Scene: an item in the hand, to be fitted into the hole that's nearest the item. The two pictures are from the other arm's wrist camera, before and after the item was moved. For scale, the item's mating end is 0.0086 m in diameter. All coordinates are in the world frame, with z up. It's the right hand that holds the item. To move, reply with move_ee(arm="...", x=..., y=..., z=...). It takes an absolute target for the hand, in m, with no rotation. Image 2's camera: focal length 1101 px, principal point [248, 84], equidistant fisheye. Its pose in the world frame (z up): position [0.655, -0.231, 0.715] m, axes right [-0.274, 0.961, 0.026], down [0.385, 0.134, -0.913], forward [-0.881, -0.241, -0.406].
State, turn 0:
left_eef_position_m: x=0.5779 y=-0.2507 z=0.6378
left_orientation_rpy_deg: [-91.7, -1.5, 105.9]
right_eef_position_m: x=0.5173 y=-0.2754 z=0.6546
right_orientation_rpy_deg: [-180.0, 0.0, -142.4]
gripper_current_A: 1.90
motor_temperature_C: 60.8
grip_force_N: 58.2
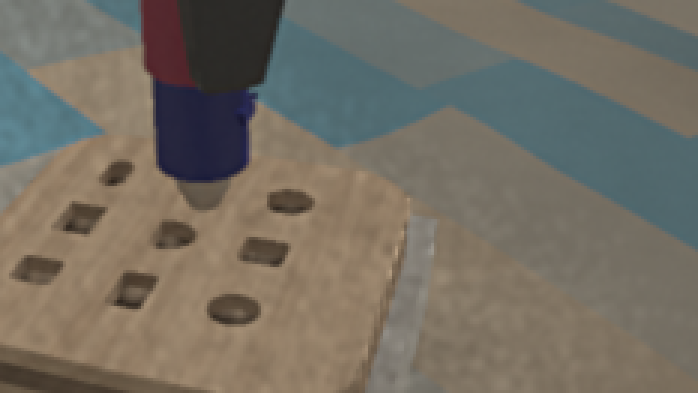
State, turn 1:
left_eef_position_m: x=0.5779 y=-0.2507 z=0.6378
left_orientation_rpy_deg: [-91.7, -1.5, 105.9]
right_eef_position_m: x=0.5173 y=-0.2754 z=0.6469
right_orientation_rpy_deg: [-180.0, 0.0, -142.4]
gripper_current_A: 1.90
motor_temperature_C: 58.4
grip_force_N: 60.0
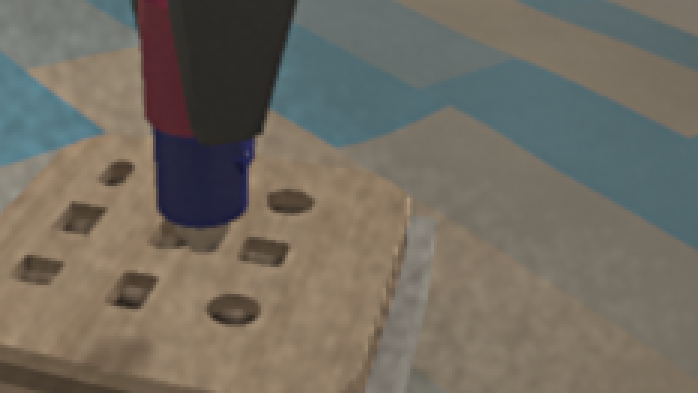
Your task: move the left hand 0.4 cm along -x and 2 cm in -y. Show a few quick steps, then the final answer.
Now at x=0.5779 y=-0.2507 z=0.6378
Move by x=-0.0040 y=-0.0200 z=0.0000
x: 0.5779 - 0.0040 = 0.5739
y: -0.2507 - 0.0200 = -0.2707
z: 0.6378 + 0.0000 = 0.6378
Final answer: move_ee(arm="left", x=0.5739, y=-0.2707, z=0.6378)
